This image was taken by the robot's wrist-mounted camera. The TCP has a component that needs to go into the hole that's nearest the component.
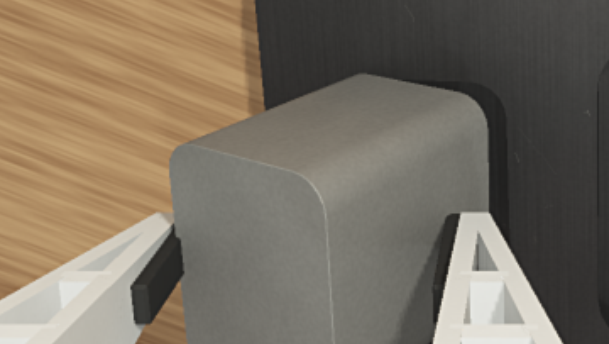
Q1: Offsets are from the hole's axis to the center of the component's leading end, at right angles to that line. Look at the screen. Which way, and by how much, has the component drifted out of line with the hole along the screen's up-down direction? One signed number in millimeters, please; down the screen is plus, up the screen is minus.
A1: -3 mm

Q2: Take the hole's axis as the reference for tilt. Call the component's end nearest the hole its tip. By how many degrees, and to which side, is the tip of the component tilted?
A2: 22° to the right

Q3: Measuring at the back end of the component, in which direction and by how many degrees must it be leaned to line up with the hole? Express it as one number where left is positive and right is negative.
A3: -22°

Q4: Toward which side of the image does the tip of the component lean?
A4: Right

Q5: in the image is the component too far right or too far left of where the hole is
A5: too far right

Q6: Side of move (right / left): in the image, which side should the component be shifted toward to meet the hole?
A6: Left
